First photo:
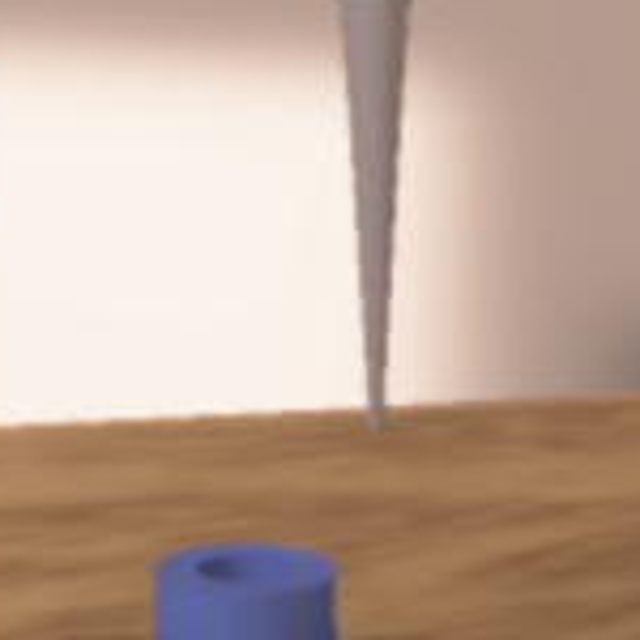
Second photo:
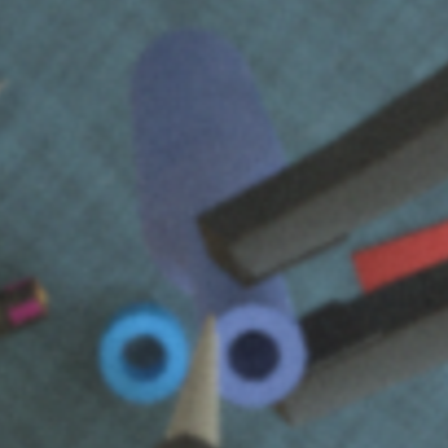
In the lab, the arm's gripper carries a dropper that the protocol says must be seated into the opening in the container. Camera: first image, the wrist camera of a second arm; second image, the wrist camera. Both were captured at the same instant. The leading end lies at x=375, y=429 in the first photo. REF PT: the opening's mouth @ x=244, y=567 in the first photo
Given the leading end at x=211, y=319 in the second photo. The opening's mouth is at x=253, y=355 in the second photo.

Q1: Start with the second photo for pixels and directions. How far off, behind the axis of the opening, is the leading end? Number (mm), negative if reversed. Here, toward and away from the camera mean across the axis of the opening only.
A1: -10.9
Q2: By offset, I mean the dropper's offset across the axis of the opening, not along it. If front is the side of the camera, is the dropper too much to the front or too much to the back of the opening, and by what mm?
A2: Too much to the front, 10.9 mm.
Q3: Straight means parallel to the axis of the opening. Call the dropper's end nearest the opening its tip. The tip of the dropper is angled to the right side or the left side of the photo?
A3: It is angled to the right side.
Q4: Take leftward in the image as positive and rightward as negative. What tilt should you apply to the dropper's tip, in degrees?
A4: 8°
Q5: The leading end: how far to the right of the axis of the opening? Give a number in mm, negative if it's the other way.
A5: -4.8
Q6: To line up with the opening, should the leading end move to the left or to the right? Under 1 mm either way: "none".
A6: right
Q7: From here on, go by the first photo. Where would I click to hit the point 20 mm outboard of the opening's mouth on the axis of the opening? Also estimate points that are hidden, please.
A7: x=243, y=303
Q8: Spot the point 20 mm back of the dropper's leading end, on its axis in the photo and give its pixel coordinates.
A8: x=375, y=186
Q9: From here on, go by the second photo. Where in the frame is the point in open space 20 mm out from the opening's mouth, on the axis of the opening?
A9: x=270, y=427
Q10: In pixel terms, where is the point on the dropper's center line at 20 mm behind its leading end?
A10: x=200, y=390
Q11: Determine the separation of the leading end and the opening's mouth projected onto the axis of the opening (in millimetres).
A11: 9.7
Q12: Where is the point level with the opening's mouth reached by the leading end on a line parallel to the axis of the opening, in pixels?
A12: x=205, y=289
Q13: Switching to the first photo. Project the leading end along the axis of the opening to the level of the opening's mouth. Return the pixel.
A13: x=379, y=556
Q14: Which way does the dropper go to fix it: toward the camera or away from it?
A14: Toward the camera, 4.1 mm.
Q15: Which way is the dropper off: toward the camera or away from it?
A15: Away from the camera, 4.1 mm.
